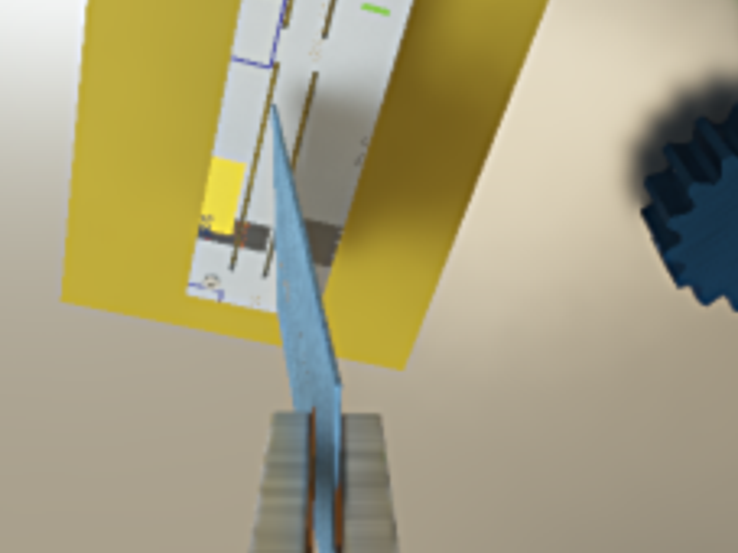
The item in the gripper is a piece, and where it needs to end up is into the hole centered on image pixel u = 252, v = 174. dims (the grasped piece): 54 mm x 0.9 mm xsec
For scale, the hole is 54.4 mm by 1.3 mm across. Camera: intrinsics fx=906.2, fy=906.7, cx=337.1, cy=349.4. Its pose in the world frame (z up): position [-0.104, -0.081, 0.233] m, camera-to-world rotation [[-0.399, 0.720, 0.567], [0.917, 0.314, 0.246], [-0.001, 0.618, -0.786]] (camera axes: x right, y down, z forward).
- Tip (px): (276, 216)
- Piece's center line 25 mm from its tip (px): (289, 281)
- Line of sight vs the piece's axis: 32°
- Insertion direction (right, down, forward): [0.00, -0.62, 0.79]
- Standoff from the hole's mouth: 9.6 mm
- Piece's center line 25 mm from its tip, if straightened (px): (269, 278)
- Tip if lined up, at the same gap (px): (249, 194)

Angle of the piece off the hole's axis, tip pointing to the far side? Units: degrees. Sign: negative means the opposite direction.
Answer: -1

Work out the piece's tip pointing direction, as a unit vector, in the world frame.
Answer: [0.02, -0.16, -0.99]

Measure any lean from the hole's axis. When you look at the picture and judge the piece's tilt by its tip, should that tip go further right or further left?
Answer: The tip should go further right.

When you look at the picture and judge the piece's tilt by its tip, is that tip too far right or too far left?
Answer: The tip is too far left.

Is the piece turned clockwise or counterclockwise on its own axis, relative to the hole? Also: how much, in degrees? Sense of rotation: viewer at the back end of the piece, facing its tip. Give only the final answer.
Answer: 13° counterclockwise

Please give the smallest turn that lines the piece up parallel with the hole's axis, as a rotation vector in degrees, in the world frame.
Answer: [9, 1, 0]

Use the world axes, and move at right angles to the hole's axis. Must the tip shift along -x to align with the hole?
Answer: Yes

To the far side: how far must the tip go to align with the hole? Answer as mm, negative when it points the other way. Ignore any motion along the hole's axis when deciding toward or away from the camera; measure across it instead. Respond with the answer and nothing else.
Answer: -4.4

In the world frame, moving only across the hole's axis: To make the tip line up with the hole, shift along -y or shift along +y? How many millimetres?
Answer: 7.4 mm -y
